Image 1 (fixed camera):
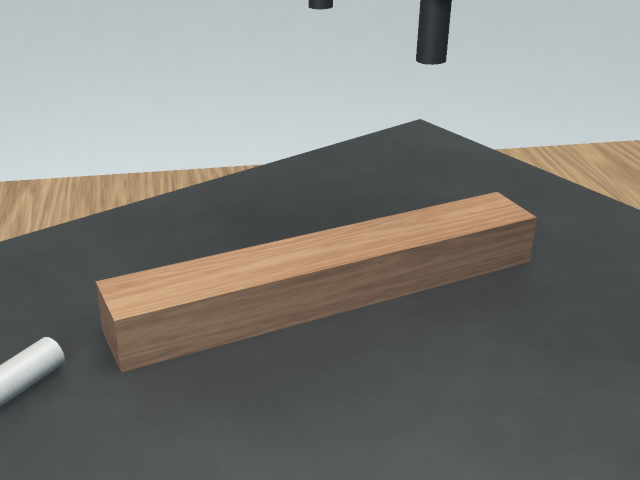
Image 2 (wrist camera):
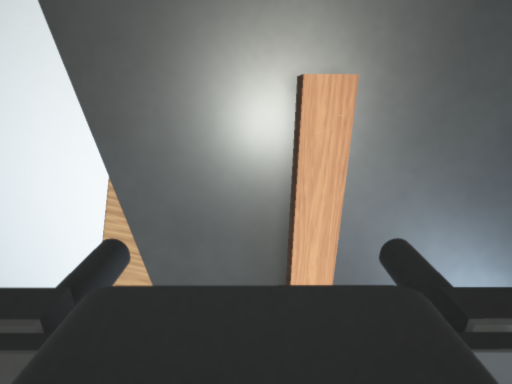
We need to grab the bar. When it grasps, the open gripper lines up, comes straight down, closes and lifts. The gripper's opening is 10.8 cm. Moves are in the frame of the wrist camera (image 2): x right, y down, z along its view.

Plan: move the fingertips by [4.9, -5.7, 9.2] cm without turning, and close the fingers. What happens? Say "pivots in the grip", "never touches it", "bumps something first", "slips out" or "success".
success

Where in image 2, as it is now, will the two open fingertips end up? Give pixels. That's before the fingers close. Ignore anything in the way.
[248, 152] and [388, 152]

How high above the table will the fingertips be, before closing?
2.4 cm
